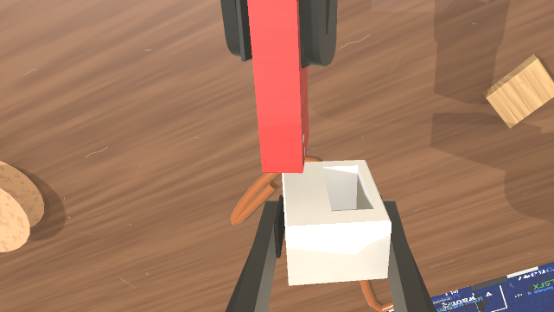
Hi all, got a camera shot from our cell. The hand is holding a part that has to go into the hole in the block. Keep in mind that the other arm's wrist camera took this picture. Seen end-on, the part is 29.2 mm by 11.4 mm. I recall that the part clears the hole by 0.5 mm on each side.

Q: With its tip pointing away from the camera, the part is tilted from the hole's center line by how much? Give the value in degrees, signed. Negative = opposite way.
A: 0.4
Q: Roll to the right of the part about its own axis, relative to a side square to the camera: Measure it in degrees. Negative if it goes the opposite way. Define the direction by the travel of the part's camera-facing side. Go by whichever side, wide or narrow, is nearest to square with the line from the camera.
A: -6.6
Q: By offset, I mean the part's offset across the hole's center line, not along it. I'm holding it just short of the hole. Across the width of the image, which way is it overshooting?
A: To the left.
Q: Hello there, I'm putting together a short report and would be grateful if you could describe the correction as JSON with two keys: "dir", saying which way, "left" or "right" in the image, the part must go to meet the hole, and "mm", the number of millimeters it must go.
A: {"dir": "right", "mm": 17.9}
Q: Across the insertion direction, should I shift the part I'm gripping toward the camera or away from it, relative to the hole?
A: I should shift it toward the camera.
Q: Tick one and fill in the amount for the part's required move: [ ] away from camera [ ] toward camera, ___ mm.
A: Toward camera, 2.4 mm
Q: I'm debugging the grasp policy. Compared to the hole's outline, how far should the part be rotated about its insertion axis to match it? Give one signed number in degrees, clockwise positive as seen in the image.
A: -7.4°
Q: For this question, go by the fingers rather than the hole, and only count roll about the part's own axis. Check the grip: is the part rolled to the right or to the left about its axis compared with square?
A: Right
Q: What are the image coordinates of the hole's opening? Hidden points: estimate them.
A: [345, 186]
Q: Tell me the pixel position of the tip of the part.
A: [287, 152]
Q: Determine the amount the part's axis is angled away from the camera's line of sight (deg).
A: 66.6°
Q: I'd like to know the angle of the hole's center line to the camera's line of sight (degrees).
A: 63.0°
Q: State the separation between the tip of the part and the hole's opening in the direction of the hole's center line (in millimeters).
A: 10.6 mm
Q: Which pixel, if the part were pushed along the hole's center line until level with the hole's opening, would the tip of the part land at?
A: [289, 183]
